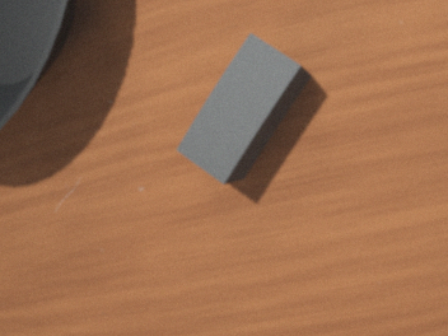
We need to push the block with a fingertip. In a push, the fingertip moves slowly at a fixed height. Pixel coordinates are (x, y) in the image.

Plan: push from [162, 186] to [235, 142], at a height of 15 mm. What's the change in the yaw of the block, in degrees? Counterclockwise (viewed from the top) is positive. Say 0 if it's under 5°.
11
